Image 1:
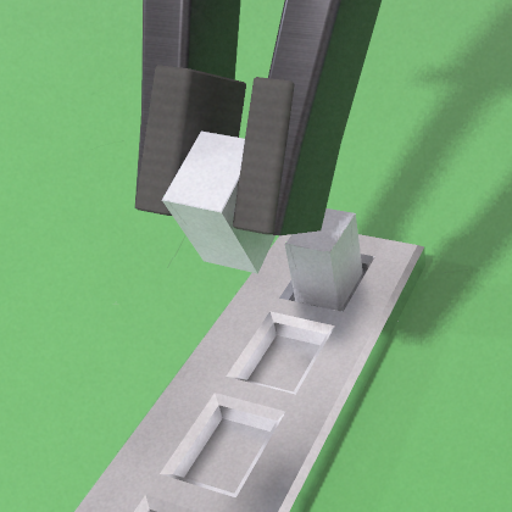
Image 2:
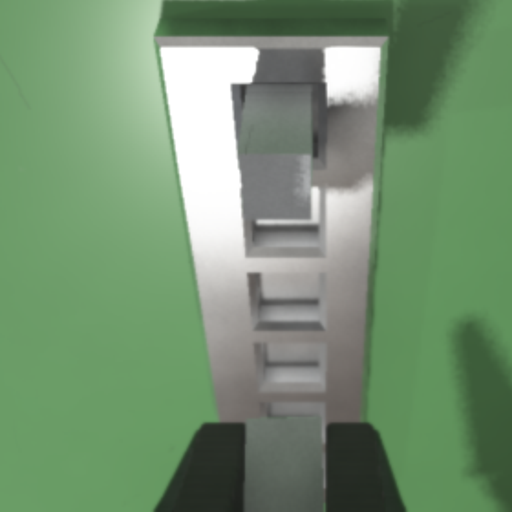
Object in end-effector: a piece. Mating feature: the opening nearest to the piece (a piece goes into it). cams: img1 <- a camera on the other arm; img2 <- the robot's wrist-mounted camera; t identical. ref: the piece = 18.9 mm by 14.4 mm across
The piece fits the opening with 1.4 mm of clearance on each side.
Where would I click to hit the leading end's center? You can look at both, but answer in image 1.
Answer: (247,233)

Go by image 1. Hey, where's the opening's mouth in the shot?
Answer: (282,350)

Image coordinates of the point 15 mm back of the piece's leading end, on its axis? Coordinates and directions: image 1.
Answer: (227,199)

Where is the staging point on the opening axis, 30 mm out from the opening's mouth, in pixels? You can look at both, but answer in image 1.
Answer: (265,269)

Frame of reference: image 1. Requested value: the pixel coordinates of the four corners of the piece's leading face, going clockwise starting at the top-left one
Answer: (237,196), (289,206), (258,274), (204,261)

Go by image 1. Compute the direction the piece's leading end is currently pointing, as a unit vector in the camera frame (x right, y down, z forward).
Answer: [0.15, 0.60, 0.78]

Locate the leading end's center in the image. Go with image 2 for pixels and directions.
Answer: (285,425)

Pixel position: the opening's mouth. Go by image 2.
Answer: (284,224)

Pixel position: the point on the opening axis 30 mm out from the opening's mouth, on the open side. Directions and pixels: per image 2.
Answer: (278,328)

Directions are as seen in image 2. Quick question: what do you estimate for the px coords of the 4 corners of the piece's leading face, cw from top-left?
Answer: (246,418), (321,415), (321,431), (253,433)

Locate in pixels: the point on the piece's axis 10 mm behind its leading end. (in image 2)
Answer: (285,482)

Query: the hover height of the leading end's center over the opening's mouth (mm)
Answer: 47.5

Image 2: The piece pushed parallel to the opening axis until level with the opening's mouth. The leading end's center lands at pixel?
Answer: (293,242)

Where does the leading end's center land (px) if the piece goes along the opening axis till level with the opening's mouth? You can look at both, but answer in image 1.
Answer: (277,370)

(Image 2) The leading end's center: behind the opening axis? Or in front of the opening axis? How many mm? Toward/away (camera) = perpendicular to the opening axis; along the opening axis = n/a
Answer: 6.8 mm behind

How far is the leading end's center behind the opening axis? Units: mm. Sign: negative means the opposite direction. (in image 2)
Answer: 6.8

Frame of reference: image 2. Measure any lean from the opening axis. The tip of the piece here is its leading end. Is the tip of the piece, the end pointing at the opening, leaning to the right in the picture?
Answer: No

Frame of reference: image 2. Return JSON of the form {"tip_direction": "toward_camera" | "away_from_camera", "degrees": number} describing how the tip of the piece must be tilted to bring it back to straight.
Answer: {"tip_direction": "away_from_camera", "degrees": 20}

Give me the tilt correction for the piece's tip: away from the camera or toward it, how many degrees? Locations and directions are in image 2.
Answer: Away from the camera, 20°

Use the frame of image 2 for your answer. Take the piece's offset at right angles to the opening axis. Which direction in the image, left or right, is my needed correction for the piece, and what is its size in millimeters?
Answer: Left, 2.4 mm

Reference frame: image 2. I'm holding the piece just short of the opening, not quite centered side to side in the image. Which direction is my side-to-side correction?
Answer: Leftward.

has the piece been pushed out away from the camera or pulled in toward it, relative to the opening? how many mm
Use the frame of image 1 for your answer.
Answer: pulled in toward the camera, 6.7 mm

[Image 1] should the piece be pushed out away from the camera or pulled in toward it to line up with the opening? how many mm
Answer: pushed out away from the camera, 6.7 mm
